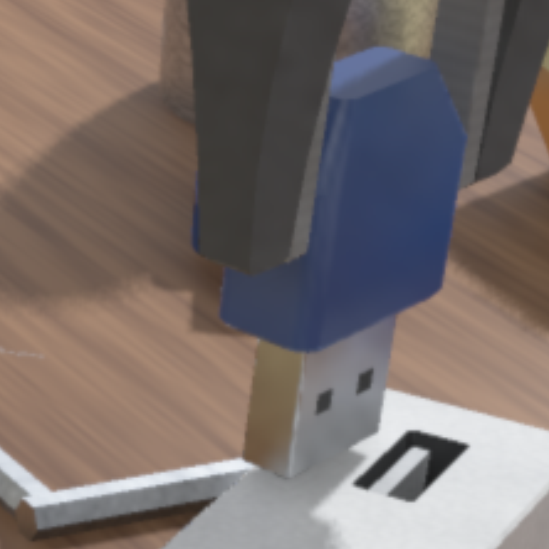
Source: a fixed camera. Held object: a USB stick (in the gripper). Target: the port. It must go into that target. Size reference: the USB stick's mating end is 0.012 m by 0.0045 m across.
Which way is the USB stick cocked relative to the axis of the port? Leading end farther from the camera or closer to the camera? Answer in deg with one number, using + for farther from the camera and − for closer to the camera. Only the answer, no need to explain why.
1.1

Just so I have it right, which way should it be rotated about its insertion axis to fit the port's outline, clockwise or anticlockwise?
Anticlockwise

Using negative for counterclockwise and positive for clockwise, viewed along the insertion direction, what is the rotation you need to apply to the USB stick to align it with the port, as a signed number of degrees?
-13.1°

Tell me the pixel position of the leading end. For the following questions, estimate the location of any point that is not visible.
[310, 447]

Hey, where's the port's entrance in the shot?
[411, 465]

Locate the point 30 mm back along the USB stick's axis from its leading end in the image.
[363, 82]

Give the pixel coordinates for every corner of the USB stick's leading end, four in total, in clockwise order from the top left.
[239, 461], [332, 415], [380, 434], [287, 481]

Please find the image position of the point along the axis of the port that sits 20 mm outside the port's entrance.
[452, 225]

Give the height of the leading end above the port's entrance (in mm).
1.2 mm

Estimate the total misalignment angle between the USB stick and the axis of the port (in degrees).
1.1°
